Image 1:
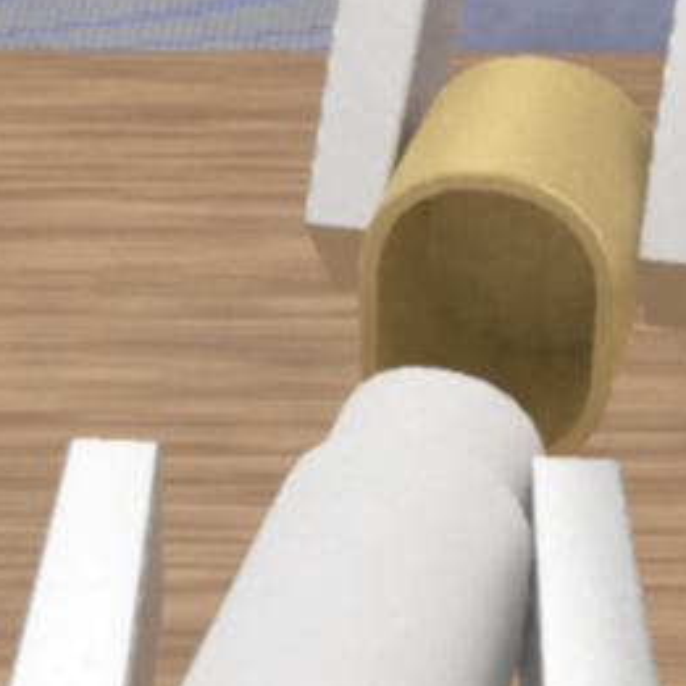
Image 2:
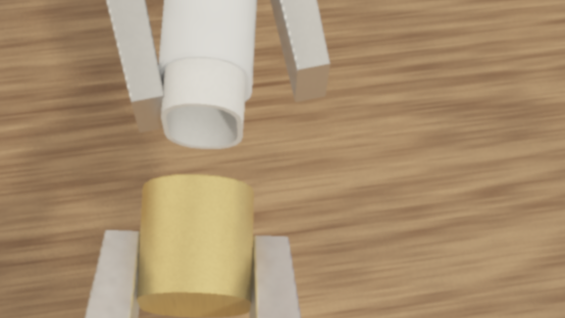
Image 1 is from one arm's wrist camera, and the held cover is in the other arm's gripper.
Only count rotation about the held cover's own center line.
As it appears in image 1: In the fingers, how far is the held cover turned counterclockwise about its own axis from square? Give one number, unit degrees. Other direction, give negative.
-2
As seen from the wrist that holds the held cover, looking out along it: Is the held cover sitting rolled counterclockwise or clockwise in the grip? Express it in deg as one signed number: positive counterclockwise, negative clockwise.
2
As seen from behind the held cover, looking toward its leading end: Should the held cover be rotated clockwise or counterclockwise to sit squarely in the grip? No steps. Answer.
clockwise
